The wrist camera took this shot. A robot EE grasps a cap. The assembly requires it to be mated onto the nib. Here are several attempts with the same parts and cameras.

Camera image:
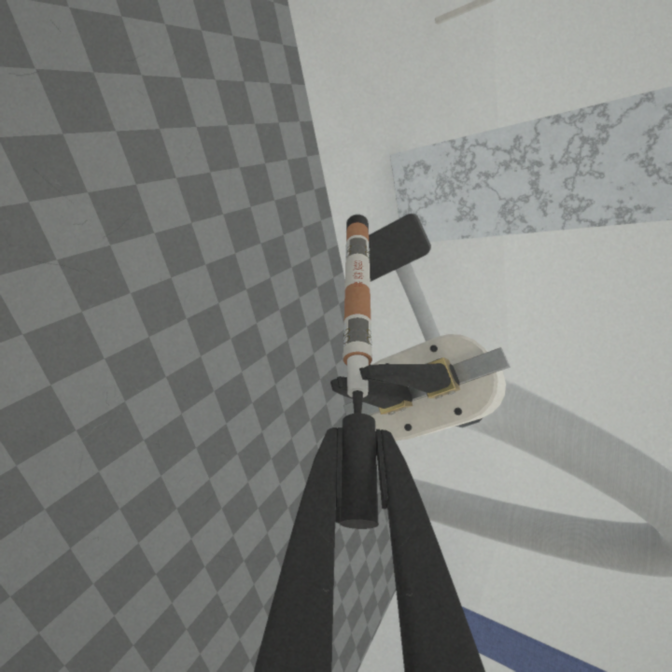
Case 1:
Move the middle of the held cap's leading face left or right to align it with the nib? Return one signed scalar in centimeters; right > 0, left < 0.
0.0

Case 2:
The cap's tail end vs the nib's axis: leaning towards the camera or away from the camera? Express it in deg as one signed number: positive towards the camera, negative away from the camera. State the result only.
0

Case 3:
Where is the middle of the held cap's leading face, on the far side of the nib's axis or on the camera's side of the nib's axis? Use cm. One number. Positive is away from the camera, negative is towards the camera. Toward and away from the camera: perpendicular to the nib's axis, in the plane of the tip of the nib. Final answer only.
-0.1

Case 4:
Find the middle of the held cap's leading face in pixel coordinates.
(358, 420)

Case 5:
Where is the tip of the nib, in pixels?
(357, 416)

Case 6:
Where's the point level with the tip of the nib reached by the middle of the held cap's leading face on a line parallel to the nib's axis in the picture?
(358, 416)

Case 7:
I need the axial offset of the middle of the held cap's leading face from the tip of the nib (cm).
0.2 cm

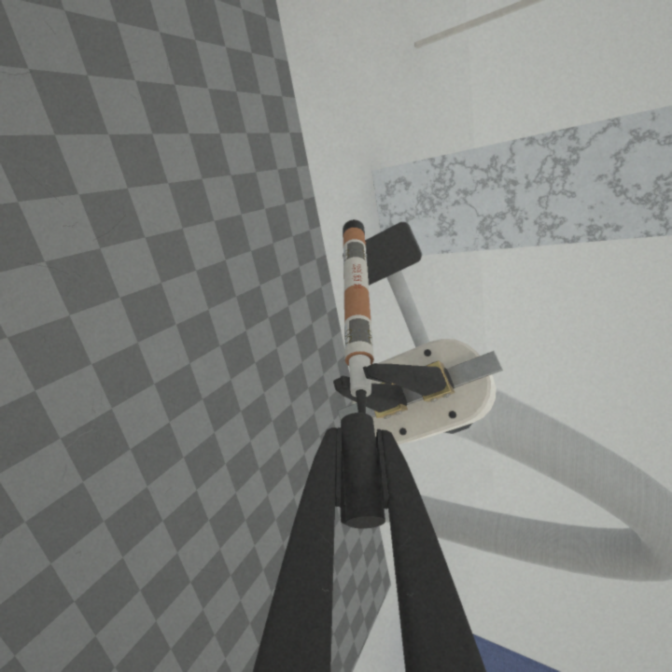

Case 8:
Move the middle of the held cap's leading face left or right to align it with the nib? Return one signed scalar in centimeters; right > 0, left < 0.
0.2

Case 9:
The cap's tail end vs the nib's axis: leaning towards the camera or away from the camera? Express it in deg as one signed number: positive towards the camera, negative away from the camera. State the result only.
1

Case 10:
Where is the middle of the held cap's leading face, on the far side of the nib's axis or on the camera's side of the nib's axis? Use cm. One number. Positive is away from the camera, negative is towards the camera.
0.0

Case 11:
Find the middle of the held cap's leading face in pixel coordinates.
(356, 420)

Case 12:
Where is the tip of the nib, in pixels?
(362, 415)

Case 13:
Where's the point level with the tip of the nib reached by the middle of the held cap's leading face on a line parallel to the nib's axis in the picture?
(356, 415)

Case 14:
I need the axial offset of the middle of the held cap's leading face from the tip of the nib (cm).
0.2 cm
